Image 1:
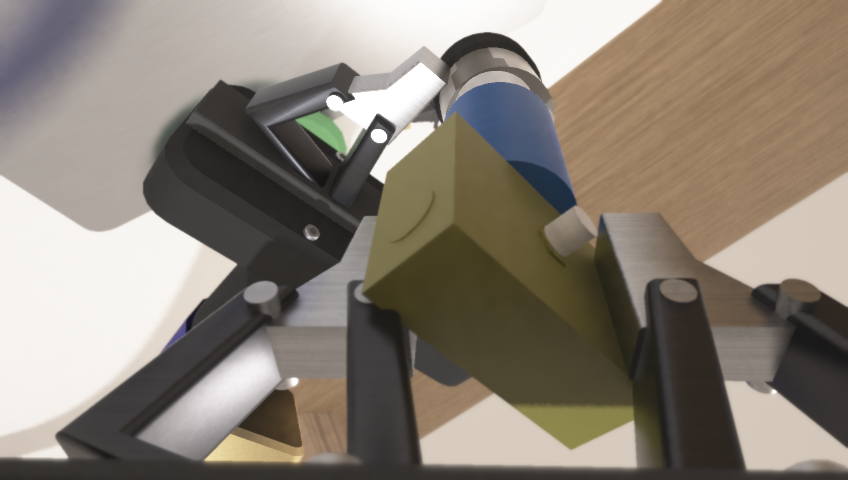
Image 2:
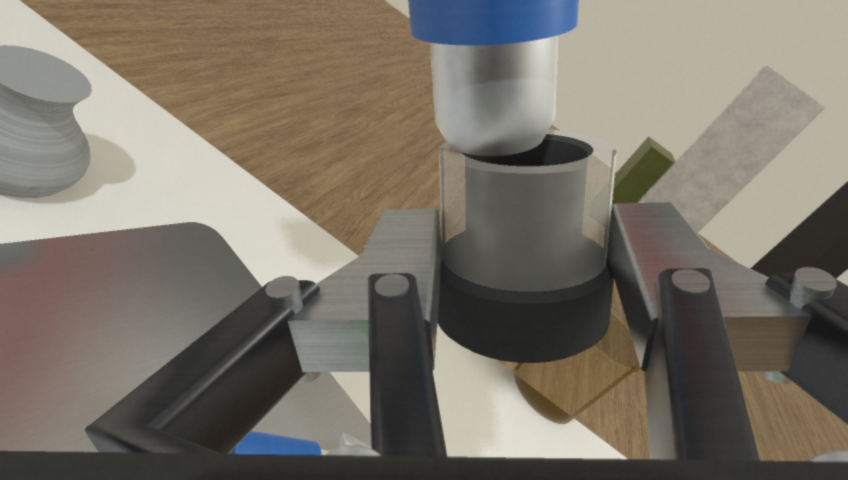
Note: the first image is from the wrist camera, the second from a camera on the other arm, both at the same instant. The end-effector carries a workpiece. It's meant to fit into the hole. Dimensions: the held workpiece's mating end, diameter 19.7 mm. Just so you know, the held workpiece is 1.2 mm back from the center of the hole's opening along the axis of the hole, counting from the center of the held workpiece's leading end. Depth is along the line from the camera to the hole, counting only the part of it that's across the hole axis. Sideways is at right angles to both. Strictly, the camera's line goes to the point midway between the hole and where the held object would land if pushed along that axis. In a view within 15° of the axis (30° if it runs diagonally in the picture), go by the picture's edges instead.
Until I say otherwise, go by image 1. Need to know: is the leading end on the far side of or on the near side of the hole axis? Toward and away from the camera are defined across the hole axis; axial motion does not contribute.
near side
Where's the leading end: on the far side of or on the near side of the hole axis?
near side
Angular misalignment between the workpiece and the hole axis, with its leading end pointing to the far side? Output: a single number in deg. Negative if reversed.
-1
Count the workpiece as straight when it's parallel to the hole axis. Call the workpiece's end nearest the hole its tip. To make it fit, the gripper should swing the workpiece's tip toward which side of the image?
Left
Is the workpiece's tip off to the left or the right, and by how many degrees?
The right, 7°
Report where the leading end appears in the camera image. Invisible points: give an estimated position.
(493, 103)
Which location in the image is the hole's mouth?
(499, 121)
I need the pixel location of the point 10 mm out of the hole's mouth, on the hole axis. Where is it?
(506, 136)
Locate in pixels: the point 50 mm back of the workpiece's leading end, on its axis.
(505, 214)
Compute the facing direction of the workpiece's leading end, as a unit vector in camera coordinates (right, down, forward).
[0.05, -0.58, 0.81]
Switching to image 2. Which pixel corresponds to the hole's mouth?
(525, 148)
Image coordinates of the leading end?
(494, 137)
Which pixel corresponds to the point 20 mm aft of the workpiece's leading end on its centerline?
(492, 12)
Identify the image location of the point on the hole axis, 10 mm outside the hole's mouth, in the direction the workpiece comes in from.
(527, 85)
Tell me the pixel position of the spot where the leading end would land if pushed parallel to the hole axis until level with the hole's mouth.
(494, 144)
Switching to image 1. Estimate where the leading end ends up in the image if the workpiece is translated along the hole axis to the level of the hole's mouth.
(492, 102)
